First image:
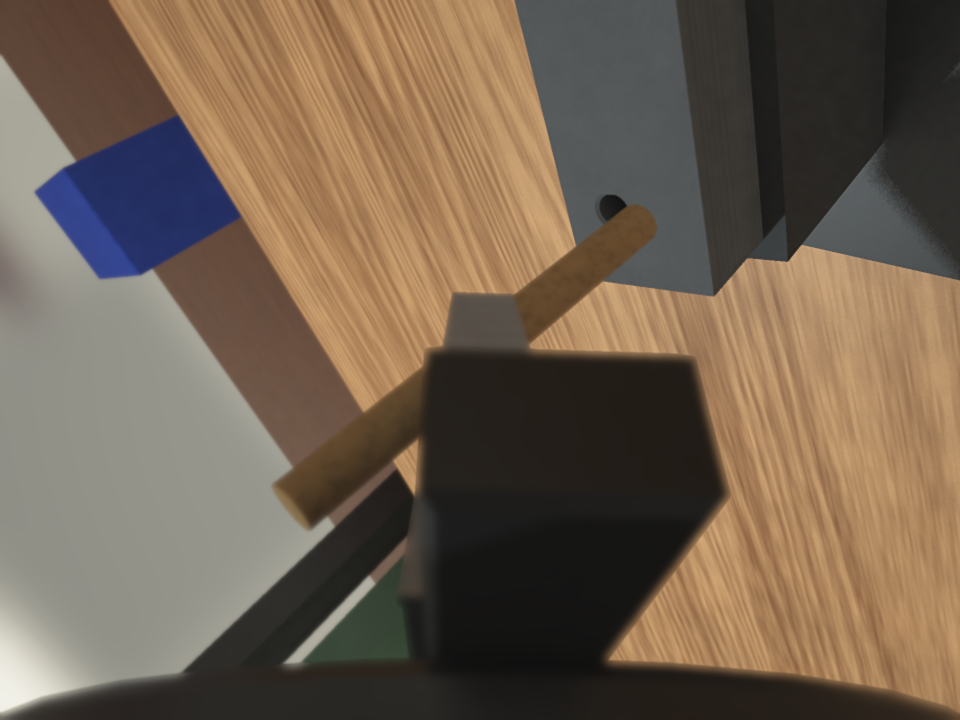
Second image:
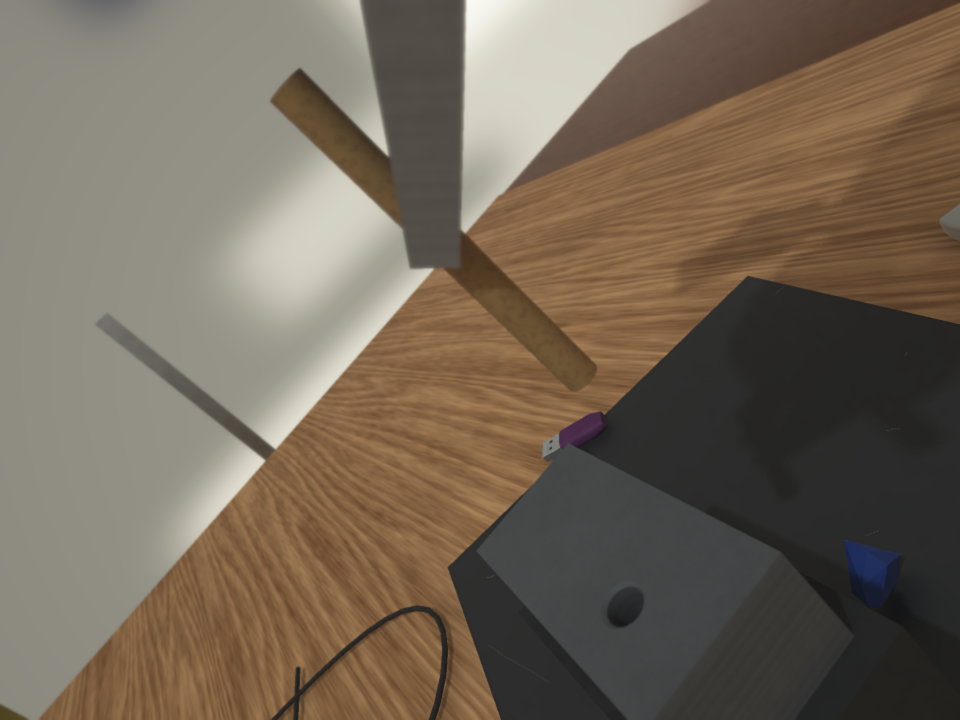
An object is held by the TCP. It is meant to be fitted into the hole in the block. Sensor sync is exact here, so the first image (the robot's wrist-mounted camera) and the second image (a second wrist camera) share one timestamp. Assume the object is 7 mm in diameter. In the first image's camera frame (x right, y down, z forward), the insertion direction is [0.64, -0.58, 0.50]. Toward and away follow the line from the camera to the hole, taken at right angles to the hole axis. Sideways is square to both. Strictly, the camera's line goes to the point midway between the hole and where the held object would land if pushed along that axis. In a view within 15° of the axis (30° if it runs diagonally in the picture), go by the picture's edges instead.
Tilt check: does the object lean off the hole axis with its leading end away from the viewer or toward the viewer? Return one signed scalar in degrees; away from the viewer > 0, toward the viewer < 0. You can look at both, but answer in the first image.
-1
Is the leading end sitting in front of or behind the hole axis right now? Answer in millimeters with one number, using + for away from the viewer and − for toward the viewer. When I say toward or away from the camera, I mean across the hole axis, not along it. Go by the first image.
-30.2
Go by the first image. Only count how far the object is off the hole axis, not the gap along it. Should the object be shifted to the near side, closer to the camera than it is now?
No
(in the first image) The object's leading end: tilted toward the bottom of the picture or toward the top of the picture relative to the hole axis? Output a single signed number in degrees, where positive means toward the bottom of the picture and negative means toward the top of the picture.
2
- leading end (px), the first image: x=638, y=223
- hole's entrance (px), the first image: x=612, y=211
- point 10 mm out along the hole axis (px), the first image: x=588, y=232
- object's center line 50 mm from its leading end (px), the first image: x=427, y=395
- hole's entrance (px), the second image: x=622, y=604
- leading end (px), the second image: x=582, y=377
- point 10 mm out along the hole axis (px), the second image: x=590, y=573
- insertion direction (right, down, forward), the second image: [0.66, 0.67, 0.35]
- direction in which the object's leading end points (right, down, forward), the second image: [0.69, 0.64, 0.34]
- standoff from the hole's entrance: 29.1 mm
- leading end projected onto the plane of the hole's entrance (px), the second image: x=666, y=469
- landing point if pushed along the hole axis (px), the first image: x=717, y=150
